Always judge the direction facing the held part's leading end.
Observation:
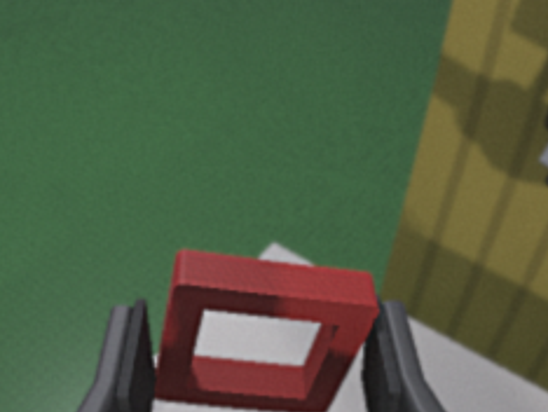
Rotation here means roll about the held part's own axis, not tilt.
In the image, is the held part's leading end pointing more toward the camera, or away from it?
Away

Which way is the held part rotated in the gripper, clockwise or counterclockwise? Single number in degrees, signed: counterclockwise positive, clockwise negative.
12
